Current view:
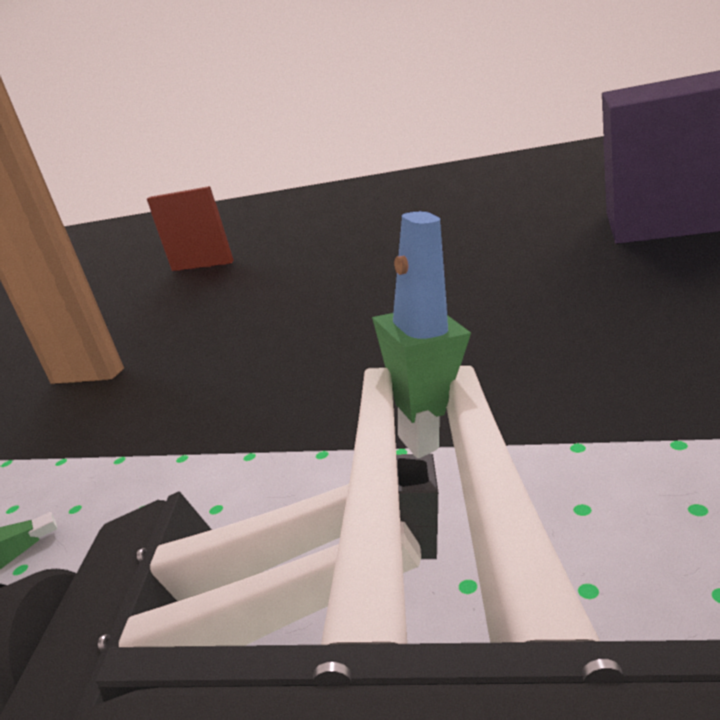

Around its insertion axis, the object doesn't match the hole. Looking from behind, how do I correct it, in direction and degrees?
Clockwise by 23°

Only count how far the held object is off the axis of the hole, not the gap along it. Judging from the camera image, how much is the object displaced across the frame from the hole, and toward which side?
1.7 mm toward the right

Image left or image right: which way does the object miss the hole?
Image right
